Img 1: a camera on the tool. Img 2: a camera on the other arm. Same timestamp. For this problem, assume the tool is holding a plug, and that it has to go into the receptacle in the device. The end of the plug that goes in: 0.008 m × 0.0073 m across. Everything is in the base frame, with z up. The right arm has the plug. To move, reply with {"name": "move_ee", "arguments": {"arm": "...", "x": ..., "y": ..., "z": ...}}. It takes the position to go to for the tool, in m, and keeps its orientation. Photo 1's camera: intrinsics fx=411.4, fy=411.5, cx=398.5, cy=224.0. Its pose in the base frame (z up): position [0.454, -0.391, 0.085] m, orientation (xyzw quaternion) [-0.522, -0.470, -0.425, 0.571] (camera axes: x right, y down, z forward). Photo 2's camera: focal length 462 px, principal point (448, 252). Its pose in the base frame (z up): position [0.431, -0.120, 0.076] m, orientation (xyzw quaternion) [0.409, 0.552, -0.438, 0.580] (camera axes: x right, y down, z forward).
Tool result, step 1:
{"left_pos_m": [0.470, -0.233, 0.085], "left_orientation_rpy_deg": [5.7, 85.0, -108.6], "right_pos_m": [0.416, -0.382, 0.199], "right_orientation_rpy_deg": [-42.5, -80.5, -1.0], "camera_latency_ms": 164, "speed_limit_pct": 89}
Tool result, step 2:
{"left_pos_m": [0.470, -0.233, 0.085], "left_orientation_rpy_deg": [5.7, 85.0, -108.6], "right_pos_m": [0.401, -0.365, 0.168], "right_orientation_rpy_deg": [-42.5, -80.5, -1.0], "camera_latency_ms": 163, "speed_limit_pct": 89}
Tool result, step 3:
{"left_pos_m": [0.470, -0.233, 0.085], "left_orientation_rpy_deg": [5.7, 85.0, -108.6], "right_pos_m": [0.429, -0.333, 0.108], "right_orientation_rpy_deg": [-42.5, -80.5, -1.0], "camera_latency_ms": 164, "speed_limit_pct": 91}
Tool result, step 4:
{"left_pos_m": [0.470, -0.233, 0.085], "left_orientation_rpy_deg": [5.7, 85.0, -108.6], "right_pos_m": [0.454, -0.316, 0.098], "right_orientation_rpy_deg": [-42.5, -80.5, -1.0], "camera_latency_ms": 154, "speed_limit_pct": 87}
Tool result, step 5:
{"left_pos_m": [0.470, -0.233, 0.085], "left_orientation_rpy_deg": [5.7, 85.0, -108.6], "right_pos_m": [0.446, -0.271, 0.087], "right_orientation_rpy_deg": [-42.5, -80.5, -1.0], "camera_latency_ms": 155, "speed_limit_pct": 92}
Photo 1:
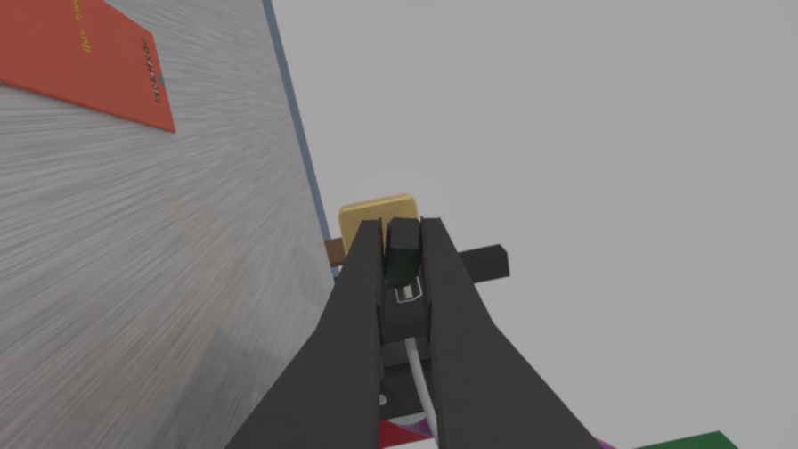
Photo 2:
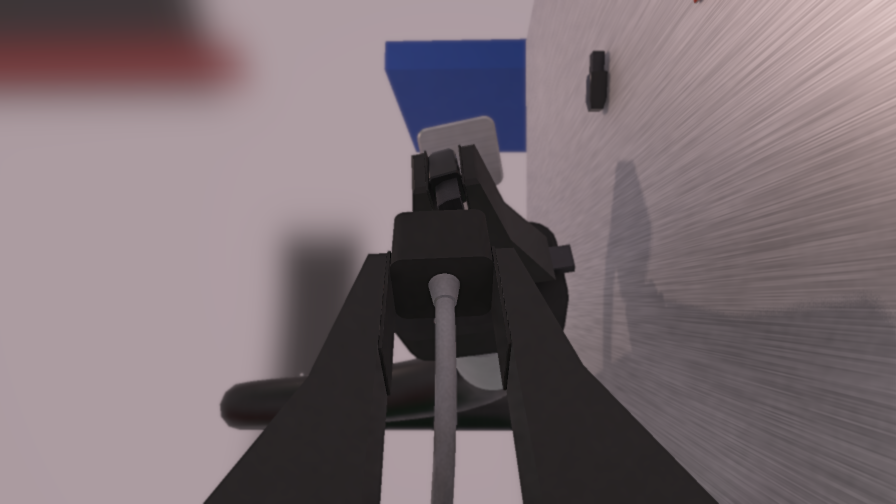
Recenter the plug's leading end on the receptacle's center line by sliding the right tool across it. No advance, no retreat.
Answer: {"name": "move_ee", "arguments": {"arm": "right", "x": 0.447, "y": -0.271, "z": 0.090}}
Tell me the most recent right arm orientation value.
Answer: [-42.5, -80.5, -1.0]
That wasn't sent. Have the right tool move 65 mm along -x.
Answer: {"name": "move_ee", "arguments": {"arm": "right", "x": 0.381, "y": -0.271, "z": 0.087}}
